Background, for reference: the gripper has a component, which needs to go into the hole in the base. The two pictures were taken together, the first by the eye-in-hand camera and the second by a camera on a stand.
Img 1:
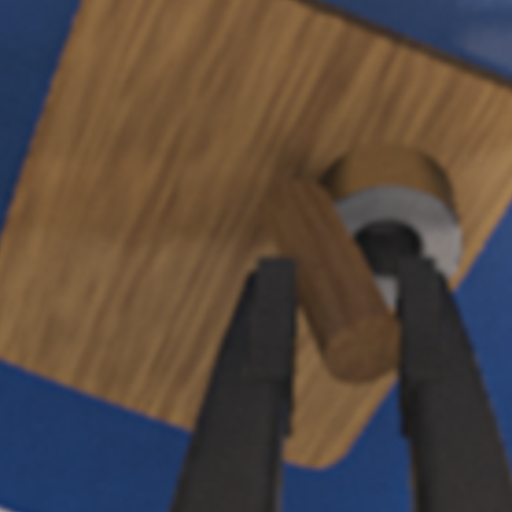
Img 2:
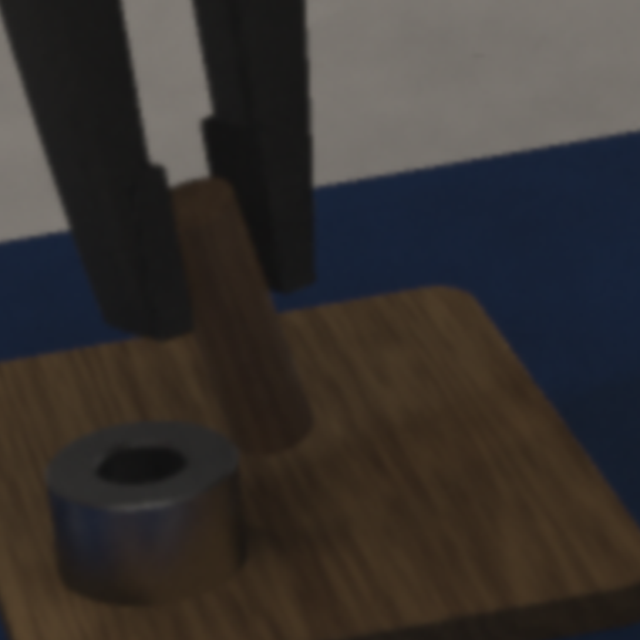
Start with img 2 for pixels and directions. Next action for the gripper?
Swing the component's rear end 12° right and 11° away from the camera, pivoting on its tip. Shift the component 16.5 mm left and 0.7 mm away from the camera. Then slide it straight in.
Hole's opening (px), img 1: (386, 251)
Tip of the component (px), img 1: (297, 210)
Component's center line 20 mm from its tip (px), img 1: (333, 285)
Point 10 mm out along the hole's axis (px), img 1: (388, 290)
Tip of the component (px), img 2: (273, 428)
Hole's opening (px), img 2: (141, 462)
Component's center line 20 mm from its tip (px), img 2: (226, 301)
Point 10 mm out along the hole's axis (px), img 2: (132, 388)
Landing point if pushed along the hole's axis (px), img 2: (275, 449)
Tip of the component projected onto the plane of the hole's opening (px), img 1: (298, 199)
